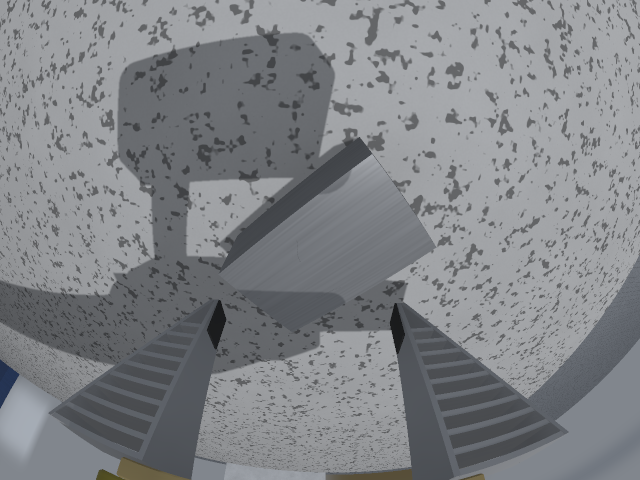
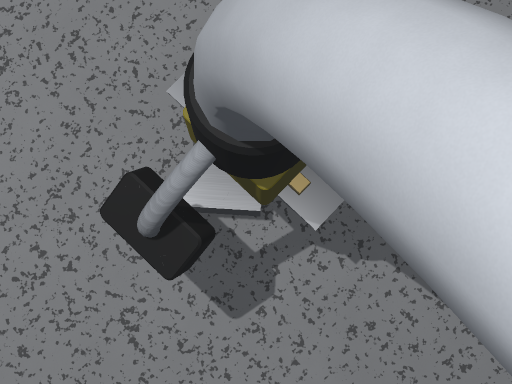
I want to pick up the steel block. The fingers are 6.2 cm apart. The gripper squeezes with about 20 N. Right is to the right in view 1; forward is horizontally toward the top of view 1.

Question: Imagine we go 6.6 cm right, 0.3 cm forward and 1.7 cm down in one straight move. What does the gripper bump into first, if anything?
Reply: The steel block
